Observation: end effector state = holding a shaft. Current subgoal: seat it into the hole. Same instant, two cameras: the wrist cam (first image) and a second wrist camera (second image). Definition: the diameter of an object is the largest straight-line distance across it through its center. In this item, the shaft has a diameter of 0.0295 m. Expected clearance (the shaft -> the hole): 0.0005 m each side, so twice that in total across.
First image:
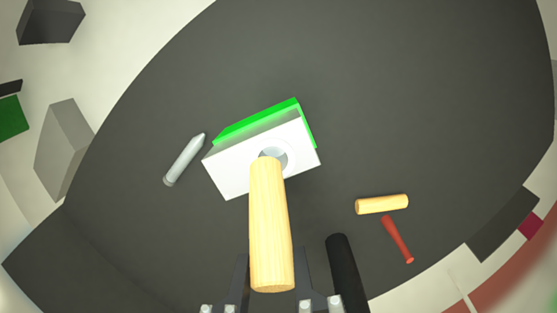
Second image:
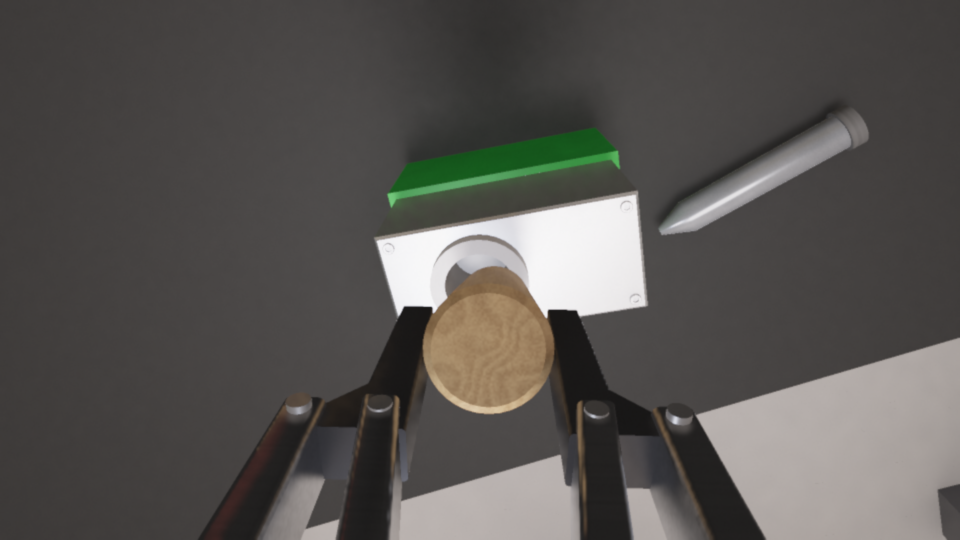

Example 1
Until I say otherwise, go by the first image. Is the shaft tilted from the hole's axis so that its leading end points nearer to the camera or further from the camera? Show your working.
Leading end at (265, 166)
50 mm back along its center line: (268, 213)
If it were straight, that would be at (261, 196)
The difference has a component of 18.4 px further from the camera
At about 1.09 px/mm, that's 18.4 / 1.09 = 16.9 mm
Its rear end leans asin(16.9 / 50) = 20° that way, so its leading end points nearer to the camera
Answer: Nearer

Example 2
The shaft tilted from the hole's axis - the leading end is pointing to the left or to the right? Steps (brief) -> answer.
Leading end at (265, 166)
50 mm back along its center line: (268, 213)
If it were straight, that would be at (261, 196)
The difference has a component of 9.0 px to the right
At about 1.36 px/mm, that's 9.0 / 1.36 = 6.6 mm
Its rear end leans asin(6.6 / 50) = 8° that way, so its leading end points to the left
Answer: Left

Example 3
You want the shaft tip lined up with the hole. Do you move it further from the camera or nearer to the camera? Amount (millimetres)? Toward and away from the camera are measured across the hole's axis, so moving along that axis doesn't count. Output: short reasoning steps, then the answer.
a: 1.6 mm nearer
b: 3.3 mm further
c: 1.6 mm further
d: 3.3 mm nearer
The first image: leading end at (265, 166), hole at (272, 160)
The second image: leading end at (494, 301), hole at (479, 286)
Let g be the gap along the axis, d the offset away from the first image's camera, and s the offset to the right in the first image
s ≈ -6.2 mm
In the first image it looks 6.3 mm out along the axis: 0.4 g + 0.92 d + 0.03 s = 6.3
In the second image it looks 5.5 mm out along the axis: 0.43 g - 0.87 d - 0.25 s = 5.5
Solving: g = 12.5 mm, d = 1.6 mm
Answer: a

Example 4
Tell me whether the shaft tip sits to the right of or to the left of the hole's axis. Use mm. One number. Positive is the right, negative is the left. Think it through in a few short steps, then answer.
Leading end at (265, 166), hole at (272, 160)
Gap along the axis ≈ 12.5 mm
Pushed straight in, it lands at (266, 161)
Its miss has a component of 6.3 px to the left
Scale that way ≈ 1.03 px/mm
Offset = 6.3 / 1.03 = 6.1 mm
Answer: -6.1

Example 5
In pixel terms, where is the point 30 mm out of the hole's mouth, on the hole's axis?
(271, 174)

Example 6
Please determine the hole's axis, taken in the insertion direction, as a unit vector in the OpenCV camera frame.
[0.01, -0.38, 0.93]

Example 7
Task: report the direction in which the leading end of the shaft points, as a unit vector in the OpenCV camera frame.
[-0.09, -0.68, 0.73]

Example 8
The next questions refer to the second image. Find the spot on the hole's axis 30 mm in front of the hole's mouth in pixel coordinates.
(477, 320)

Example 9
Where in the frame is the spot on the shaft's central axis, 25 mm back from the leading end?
(493, 308)

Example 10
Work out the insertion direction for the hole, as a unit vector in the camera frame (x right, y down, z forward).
[0.03, -0.40, 0.92]

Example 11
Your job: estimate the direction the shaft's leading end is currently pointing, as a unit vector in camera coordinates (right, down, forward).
[0.04, -0.04, 1.00]

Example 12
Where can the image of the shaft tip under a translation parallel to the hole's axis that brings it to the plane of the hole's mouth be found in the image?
(494, 288)

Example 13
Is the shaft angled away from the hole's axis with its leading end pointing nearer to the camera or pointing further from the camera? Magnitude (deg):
21 degrees further
